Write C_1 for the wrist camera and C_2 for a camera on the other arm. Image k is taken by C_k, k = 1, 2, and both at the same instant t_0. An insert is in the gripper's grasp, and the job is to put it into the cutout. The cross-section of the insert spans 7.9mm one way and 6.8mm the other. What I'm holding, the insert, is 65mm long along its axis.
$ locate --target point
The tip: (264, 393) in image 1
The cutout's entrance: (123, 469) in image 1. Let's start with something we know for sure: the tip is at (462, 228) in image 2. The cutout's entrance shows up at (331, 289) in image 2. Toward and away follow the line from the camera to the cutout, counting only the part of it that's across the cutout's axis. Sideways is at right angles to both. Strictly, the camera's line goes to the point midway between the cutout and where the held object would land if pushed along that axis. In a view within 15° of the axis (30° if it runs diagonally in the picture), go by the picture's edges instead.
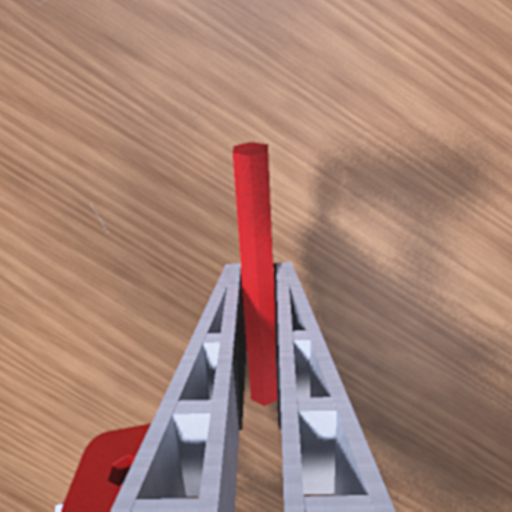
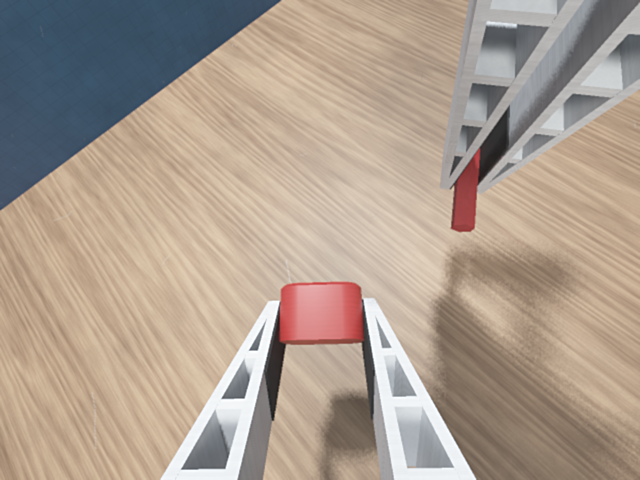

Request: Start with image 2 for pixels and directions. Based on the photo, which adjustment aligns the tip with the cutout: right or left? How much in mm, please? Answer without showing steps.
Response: 45 mm left

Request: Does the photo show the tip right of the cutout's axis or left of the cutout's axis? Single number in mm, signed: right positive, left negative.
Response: 45

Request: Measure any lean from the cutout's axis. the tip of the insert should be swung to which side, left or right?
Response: right

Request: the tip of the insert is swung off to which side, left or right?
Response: left

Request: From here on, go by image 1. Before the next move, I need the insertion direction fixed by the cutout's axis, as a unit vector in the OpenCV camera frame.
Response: [0.25, 0.89, 0.37]

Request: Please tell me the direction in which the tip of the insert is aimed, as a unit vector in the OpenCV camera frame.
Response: [0.04, 0.91, 0.42]

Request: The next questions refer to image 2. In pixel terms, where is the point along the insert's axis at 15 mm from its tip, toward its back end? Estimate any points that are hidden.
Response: (465, 189)

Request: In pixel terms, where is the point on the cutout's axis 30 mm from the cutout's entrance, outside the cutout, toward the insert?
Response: (329, 207)

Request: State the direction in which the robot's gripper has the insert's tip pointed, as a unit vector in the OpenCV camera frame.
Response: [-0.18, 0.94, -0.28]

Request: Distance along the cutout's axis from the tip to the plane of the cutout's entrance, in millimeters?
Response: 20 mm

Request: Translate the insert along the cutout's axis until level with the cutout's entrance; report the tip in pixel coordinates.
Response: (471, 285)

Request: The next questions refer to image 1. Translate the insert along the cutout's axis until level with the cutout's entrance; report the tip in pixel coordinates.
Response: (282, 447)

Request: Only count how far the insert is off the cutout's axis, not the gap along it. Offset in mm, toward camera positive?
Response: 22 mm

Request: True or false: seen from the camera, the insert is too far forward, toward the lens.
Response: True

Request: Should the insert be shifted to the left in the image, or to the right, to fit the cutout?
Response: It should be shifted to the left.

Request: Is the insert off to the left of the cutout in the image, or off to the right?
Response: It's off to the right.
